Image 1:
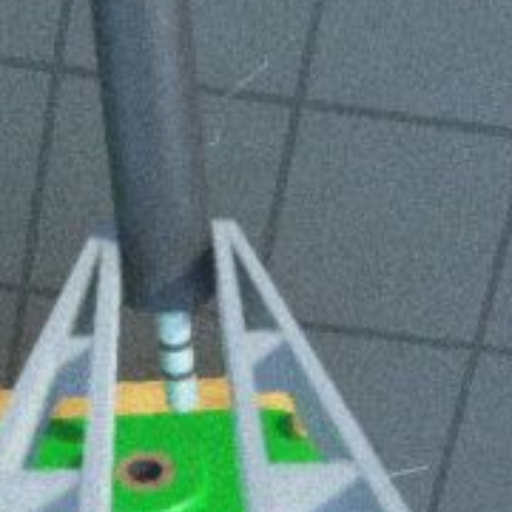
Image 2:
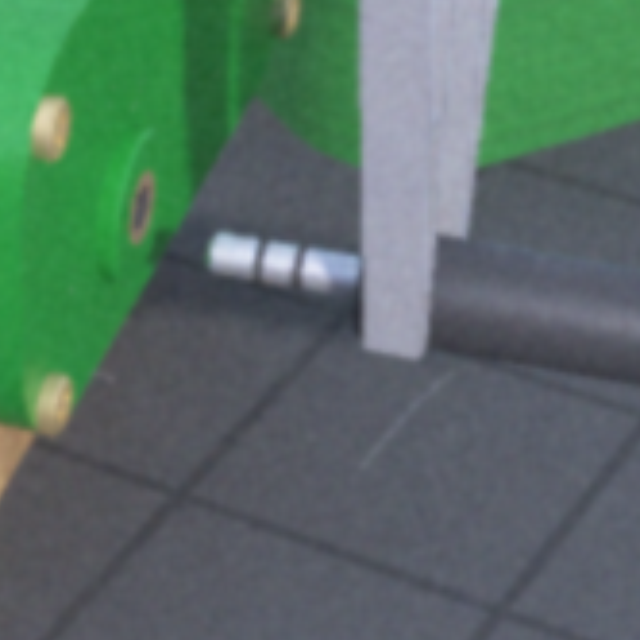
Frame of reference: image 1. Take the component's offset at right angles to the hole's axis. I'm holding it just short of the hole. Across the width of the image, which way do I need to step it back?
To the left.
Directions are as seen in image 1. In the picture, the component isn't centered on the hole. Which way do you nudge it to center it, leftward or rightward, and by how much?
Leftward, 4 mm
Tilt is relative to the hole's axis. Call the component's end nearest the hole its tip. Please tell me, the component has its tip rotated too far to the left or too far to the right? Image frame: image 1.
Too far to the right.
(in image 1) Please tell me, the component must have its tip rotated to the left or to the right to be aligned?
To the left.
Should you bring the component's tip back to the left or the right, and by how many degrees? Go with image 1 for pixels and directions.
The left, 3°
